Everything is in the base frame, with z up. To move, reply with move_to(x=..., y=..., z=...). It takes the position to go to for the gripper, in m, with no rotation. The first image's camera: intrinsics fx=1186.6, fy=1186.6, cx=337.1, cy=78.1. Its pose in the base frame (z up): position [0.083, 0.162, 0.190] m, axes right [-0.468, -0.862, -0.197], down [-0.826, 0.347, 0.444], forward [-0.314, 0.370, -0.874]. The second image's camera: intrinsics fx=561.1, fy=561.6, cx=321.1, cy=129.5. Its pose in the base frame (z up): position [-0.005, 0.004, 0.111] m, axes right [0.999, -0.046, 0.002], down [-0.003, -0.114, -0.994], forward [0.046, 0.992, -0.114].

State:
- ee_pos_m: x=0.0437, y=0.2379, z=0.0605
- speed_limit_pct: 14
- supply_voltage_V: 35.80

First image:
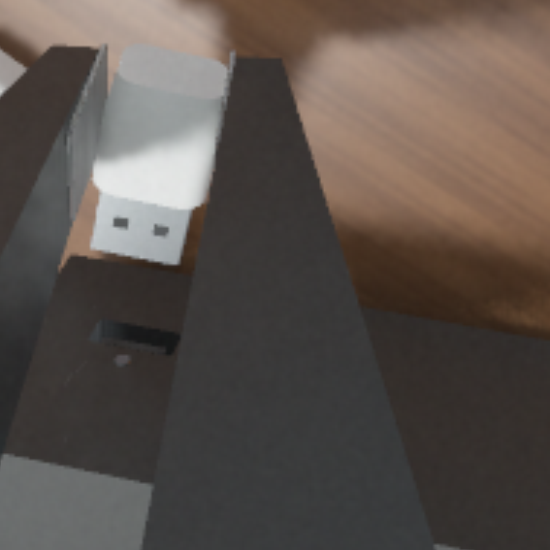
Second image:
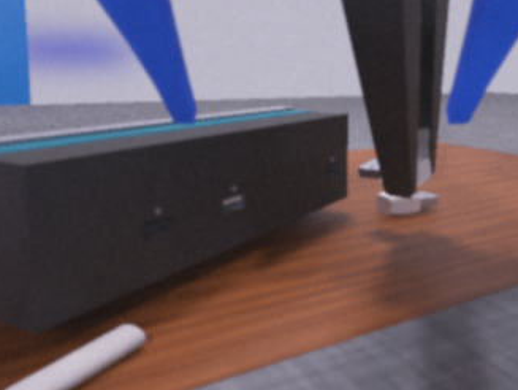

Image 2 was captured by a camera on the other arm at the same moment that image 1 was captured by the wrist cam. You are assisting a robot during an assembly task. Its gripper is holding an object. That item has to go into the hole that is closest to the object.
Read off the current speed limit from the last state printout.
14%
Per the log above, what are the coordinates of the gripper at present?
x=0.0437, y=0.2379, z=0.0605
